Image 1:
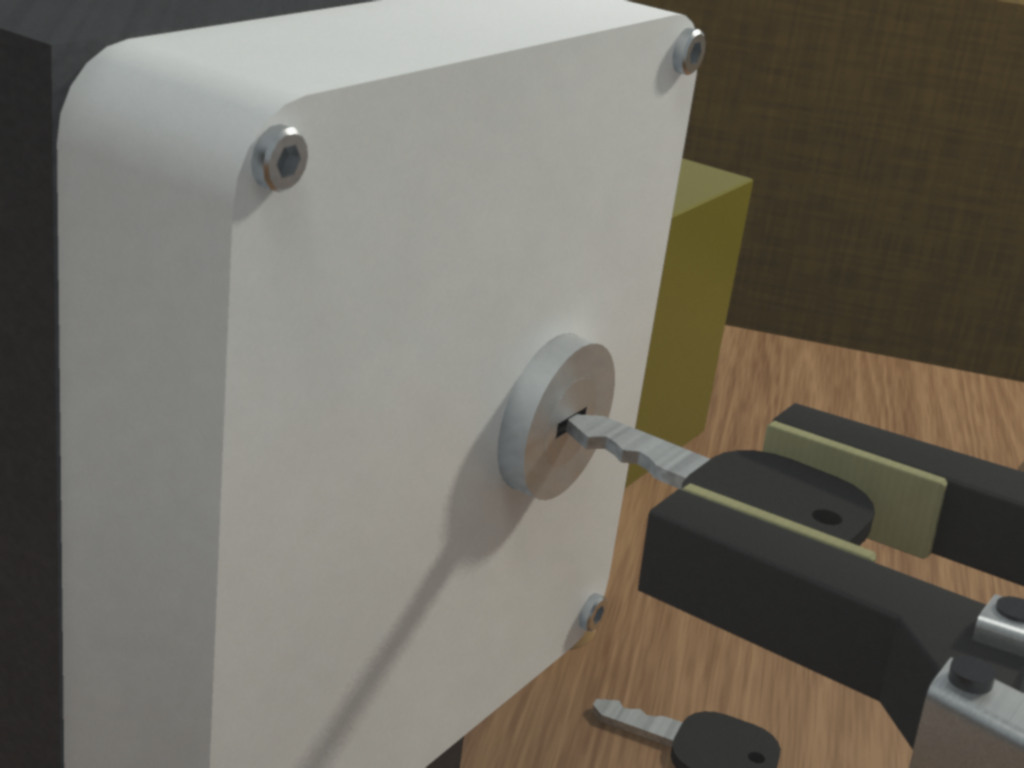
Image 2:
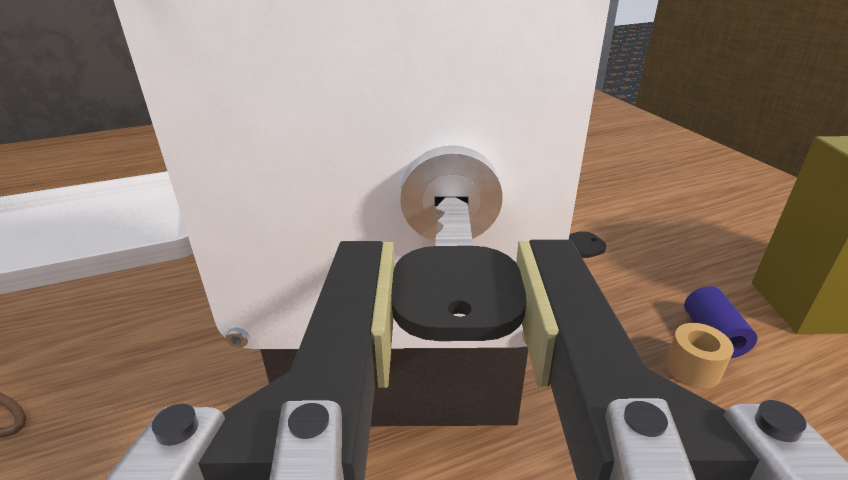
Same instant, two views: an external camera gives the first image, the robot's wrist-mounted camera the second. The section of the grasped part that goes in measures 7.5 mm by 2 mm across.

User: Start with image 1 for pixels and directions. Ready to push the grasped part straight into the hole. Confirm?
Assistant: Yes. It's lined up and straight, so slide it straight in.
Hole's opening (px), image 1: (571, 422)
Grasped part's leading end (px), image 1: (571, 423)
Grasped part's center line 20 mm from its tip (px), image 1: (694, 473)
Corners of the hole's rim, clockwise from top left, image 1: (557, 423), (586, 406), (584, 421), (555, 439)
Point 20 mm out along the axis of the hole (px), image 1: (694, 472)
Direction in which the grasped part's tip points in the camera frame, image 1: [-0.82, -0.33, 0.47]
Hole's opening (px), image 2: (451, 201)
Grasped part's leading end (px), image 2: (450, 201)
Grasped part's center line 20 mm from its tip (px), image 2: (454, 249)
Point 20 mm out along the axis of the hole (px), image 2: (455, 249)
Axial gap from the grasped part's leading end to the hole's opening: 0.2 mm
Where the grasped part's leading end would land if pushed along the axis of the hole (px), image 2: (450, 200)
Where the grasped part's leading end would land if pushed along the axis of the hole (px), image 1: (570, 422)
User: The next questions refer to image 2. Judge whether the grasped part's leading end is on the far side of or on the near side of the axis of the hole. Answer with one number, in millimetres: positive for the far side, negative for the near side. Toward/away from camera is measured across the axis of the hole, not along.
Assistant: -0.1
